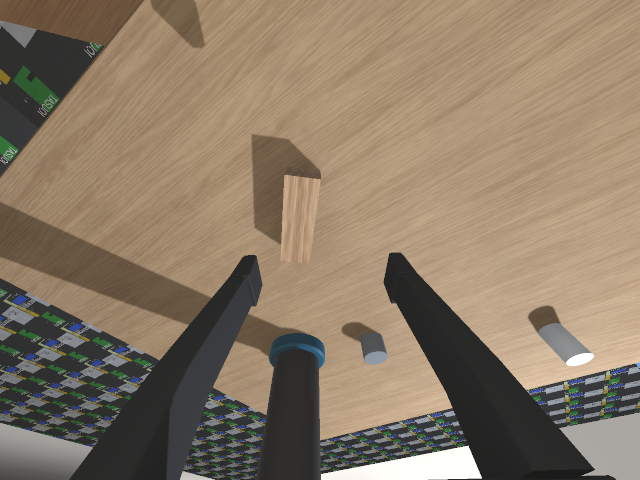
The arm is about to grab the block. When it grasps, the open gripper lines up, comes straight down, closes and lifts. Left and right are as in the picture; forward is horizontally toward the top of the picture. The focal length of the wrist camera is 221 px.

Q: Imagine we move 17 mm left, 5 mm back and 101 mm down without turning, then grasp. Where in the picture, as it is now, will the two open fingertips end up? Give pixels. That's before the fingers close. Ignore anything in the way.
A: (265, 206) and (340, 205)

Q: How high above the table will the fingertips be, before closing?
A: 11 mm

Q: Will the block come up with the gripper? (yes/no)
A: yes

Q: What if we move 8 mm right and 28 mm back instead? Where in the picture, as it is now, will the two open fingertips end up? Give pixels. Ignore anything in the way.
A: (279, 303) and (391, 301)

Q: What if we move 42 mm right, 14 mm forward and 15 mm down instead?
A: (332, 235) and (452, 233)

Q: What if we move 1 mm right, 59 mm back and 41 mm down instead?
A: (280, 291) and (363, 290)

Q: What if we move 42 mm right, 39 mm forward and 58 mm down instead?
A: (328, 173) and (432, 171)
